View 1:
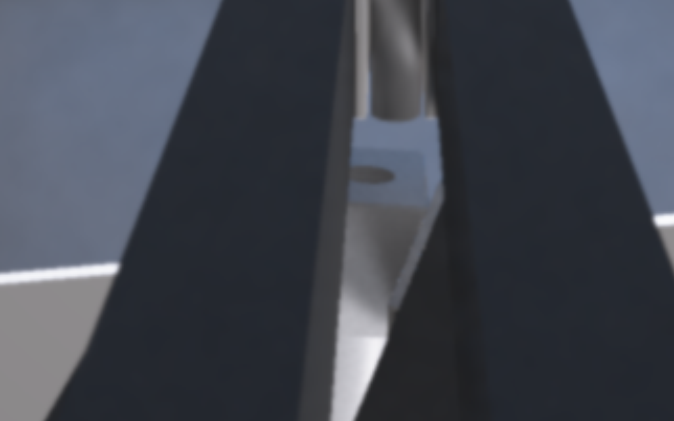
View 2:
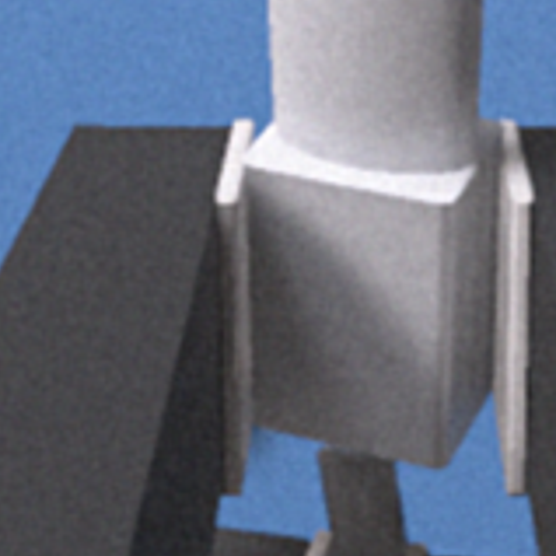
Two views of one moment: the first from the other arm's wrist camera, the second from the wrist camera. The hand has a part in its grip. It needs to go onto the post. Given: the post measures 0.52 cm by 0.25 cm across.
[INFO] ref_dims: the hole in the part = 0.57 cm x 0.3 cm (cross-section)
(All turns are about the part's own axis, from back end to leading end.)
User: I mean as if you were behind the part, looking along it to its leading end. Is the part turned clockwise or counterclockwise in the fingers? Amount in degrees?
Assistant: clockwise, 21°
